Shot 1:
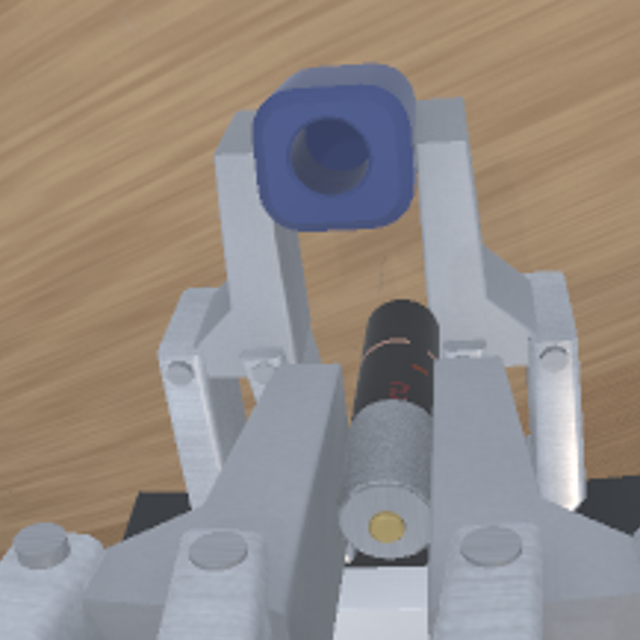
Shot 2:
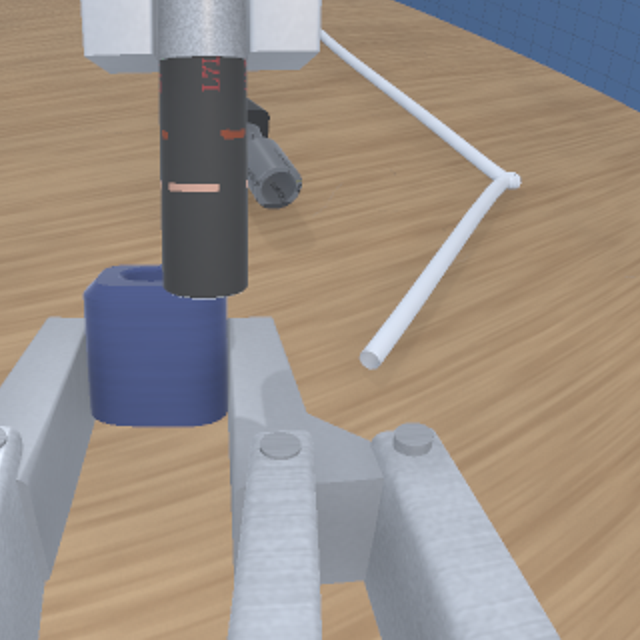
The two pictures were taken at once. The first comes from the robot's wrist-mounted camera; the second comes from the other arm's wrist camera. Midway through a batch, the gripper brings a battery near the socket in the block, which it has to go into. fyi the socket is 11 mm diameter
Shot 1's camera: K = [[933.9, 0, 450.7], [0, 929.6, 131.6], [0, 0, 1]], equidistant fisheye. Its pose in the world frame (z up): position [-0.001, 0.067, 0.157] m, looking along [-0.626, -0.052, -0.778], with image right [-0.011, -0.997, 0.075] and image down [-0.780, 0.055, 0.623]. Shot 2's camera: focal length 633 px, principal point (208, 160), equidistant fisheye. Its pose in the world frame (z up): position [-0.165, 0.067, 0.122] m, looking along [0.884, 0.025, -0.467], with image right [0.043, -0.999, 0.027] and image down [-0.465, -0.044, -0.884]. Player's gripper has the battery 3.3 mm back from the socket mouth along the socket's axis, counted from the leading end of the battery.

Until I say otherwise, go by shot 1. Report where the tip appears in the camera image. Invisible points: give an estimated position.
(403, 331)
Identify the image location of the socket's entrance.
(328, 158)
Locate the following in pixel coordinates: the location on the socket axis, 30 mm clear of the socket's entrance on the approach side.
(294, 225)
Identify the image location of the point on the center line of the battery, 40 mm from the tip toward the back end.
(388, 500)
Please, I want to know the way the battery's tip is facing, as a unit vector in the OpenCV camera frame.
[-0.01, -0.25, 0.97]
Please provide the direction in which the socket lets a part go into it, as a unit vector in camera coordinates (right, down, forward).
[0.00, -0.22, 0.98]
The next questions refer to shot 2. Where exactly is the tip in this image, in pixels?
(205, 288)
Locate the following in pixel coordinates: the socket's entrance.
(155, 273)
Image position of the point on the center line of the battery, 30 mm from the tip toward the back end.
(202, 41)
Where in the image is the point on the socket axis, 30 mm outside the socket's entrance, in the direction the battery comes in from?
(151, 89)
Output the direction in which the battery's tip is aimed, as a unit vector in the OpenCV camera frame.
[0.01, 1.00, 0.06]
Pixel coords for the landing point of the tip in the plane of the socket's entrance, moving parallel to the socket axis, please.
(206, 314)
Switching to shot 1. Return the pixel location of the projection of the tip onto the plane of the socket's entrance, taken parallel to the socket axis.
(404, 321)
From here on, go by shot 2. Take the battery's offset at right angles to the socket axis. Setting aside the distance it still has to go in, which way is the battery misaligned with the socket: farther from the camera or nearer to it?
Nearer
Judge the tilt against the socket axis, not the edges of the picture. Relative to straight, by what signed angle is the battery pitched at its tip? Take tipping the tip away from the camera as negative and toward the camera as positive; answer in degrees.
-2°
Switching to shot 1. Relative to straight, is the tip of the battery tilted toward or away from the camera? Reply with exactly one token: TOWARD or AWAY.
TOWARD
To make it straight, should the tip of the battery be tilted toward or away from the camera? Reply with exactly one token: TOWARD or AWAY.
AWAY
